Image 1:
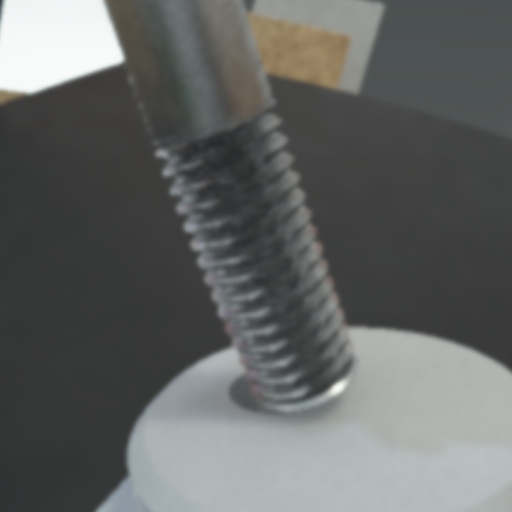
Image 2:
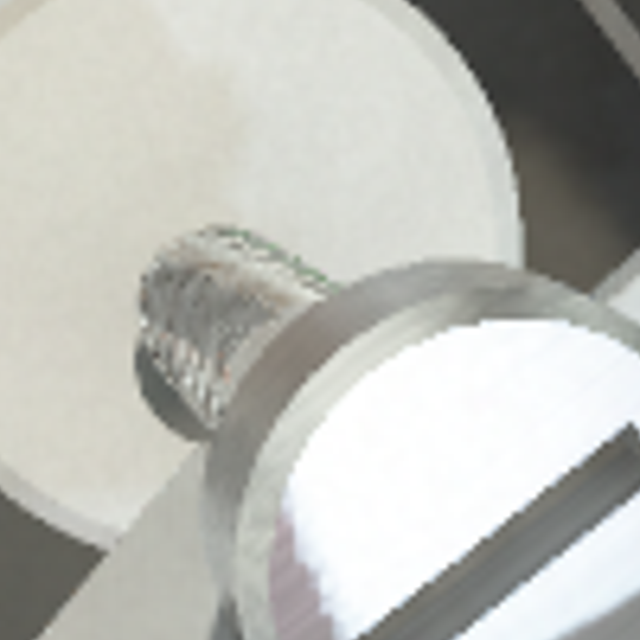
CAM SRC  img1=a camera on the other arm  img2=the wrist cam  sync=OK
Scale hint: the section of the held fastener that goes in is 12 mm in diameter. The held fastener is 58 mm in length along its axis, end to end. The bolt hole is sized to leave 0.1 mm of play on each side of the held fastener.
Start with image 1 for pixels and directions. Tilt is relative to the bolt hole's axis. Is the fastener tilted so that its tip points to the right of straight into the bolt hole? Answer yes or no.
yes
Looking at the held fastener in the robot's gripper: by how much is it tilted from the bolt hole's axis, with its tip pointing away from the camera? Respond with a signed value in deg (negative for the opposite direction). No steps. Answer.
3
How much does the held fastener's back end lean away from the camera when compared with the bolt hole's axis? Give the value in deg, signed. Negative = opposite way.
-3
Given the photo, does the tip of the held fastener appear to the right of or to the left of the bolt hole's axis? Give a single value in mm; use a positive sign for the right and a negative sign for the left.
2.8
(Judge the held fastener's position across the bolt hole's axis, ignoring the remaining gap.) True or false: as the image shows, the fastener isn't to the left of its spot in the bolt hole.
True
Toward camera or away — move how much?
2.9 mm away from the camera.
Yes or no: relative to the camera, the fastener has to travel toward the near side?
No
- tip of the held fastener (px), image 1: (307, 381)
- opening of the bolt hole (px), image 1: (282, 387)
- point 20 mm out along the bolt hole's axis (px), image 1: (272, 213)
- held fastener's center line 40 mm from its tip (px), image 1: (177, 14)
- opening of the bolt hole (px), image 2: (219, 361)
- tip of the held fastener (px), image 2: (216, 306)
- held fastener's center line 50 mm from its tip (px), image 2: (443, 505)
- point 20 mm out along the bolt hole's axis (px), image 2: (209, 386)
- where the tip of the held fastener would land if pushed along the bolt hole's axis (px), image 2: (217, 305)
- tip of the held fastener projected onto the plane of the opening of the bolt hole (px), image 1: (308, 397)
